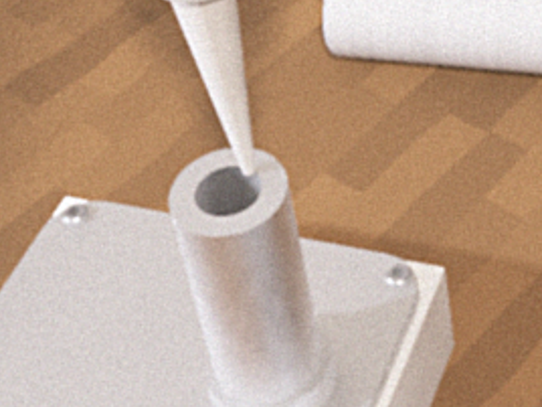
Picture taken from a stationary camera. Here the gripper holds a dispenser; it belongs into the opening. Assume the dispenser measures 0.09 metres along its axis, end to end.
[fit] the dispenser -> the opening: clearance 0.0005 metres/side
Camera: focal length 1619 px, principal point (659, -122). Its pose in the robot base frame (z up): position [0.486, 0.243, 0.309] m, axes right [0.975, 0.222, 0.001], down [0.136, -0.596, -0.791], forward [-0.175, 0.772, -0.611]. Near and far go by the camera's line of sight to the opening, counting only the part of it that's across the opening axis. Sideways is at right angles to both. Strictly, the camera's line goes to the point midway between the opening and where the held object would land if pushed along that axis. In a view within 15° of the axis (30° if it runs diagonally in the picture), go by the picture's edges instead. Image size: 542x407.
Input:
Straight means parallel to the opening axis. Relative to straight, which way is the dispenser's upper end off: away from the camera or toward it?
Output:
Its upper end is off toward the camera.
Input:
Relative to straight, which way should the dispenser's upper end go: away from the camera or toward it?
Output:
Its upper end should go away from the camera.
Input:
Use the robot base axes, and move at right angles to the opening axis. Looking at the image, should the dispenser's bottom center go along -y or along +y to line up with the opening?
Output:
-y
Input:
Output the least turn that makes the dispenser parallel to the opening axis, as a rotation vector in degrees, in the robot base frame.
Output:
[-2, 0, 0]
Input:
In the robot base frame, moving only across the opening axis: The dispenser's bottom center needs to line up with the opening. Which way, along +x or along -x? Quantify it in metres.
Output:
0.002 m -x
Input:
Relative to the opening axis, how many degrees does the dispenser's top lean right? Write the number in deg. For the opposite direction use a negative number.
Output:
-1
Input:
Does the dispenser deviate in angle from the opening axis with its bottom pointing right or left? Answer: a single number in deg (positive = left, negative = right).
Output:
-1
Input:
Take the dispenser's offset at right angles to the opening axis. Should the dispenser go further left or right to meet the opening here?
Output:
left
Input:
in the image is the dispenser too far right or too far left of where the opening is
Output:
too far right
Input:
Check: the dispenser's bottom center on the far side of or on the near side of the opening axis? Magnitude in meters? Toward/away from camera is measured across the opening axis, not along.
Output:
0.003 m to the far side
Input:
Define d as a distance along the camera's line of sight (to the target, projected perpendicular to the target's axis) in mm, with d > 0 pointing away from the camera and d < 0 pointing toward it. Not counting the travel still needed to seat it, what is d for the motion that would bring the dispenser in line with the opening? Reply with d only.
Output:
-3
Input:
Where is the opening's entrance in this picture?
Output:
(228, 190)
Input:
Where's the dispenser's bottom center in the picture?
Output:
(249, 170)
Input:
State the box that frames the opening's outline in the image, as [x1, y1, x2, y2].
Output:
[194, 165, 262, 216]
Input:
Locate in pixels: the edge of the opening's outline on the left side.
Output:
(194, 199)
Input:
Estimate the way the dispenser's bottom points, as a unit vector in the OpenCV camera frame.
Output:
[0.01, 0.77, 0.64]
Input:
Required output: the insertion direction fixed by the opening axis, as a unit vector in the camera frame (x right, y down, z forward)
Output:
[0.00, 0.79, 0.61]
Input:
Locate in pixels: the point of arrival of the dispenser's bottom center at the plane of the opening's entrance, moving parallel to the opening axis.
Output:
(249, 171)
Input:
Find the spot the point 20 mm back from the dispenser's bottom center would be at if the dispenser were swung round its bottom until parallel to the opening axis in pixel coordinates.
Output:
(231, 92)
